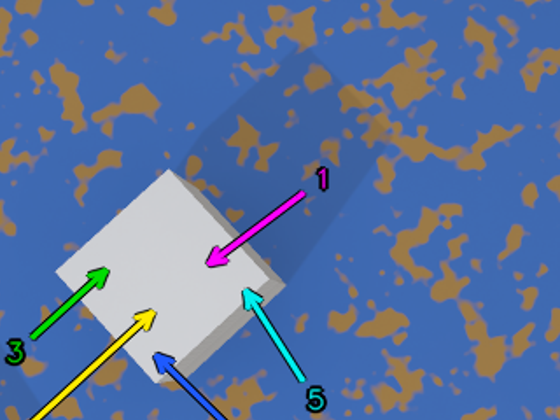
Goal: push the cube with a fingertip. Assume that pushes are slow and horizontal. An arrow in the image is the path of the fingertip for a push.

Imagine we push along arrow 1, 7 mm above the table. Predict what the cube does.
It slides along with almost no turn.
